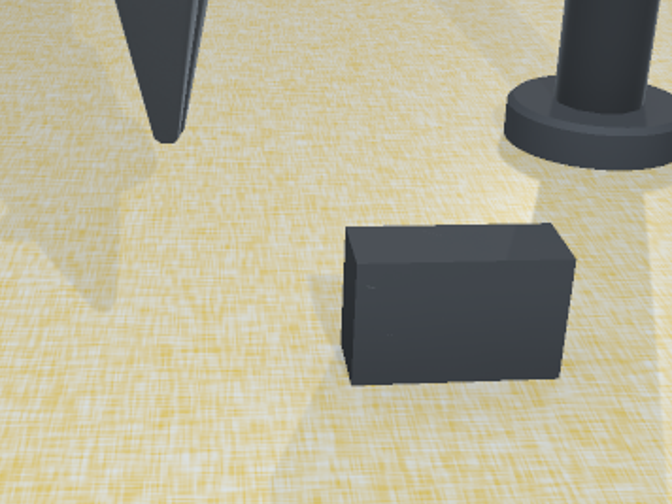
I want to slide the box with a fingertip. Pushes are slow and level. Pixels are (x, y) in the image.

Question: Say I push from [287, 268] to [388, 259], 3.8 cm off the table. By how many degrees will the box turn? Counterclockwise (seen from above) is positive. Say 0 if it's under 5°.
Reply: 0
